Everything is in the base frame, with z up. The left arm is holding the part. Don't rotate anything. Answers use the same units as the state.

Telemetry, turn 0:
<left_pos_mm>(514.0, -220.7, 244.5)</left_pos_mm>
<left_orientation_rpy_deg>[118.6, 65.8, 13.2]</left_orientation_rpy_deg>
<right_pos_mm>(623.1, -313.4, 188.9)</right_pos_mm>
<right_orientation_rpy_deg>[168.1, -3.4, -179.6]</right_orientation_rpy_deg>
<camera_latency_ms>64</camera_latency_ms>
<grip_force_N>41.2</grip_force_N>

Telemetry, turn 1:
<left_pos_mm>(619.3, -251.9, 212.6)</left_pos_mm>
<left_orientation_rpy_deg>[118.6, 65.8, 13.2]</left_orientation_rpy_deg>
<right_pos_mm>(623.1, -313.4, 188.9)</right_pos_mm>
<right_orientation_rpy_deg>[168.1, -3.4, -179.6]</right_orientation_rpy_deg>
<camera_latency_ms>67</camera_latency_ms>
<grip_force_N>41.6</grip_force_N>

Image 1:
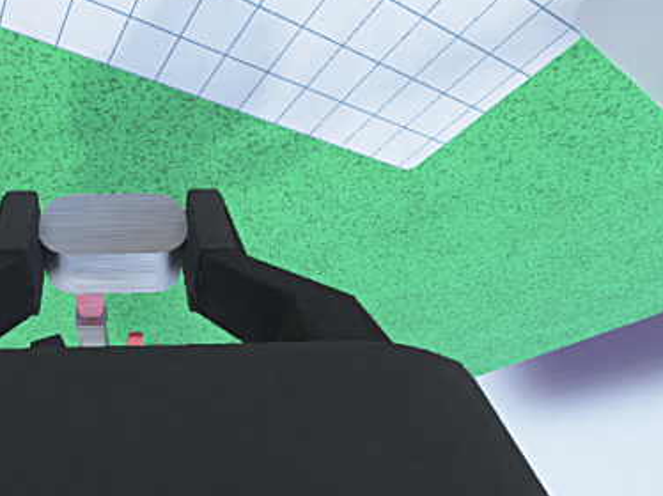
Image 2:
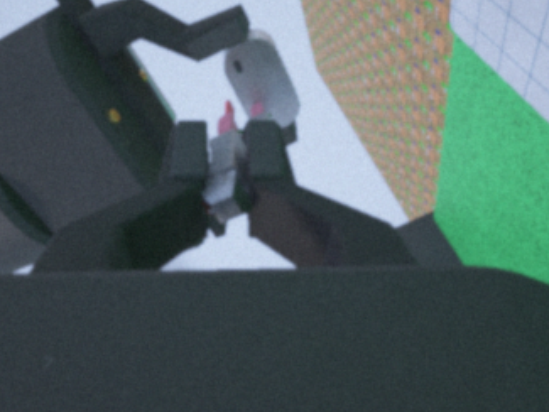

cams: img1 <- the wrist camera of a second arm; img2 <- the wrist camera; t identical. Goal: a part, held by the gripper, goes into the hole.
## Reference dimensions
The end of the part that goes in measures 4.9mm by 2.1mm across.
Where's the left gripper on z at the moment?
212.6
